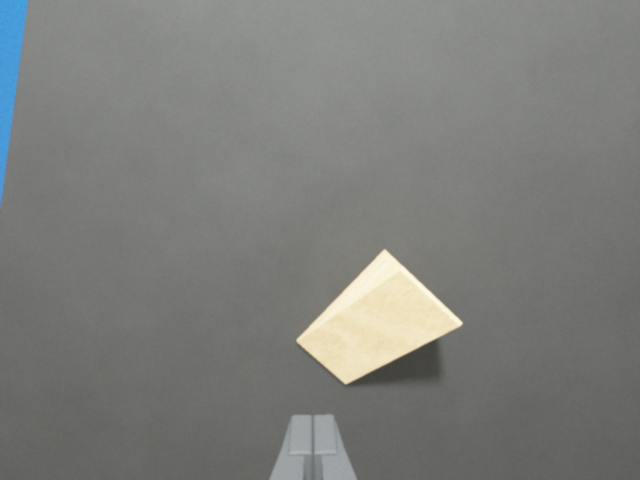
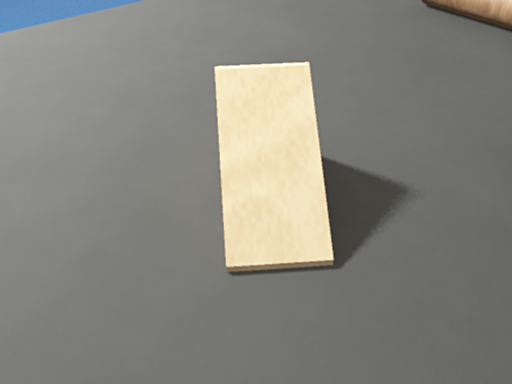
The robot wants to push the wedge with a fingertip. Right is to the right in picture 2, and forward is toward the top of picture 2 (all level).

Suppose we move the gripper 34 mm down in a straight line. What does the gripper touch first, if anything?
Nothing
